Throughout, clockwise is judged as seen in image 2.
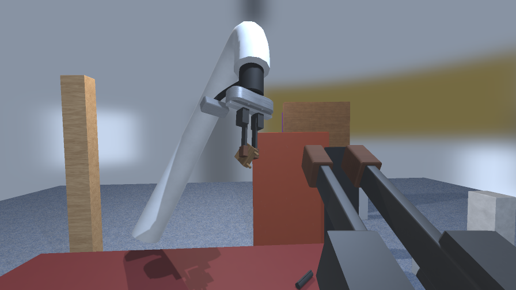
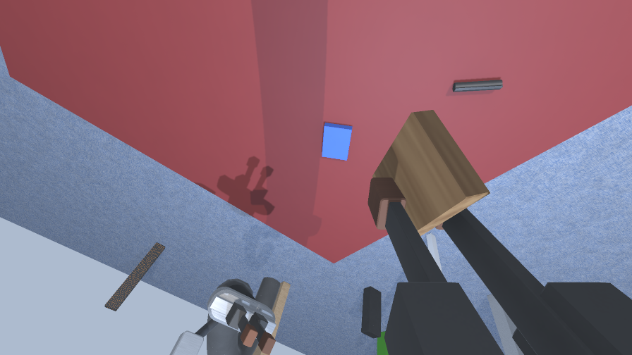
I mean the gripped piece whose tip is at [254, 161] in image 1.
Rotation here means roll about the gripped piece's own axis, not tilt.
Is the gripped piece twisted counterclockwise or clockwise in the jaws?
counterclockwise

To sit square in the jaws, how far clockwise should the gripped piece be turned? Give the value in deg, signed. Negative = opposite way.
15
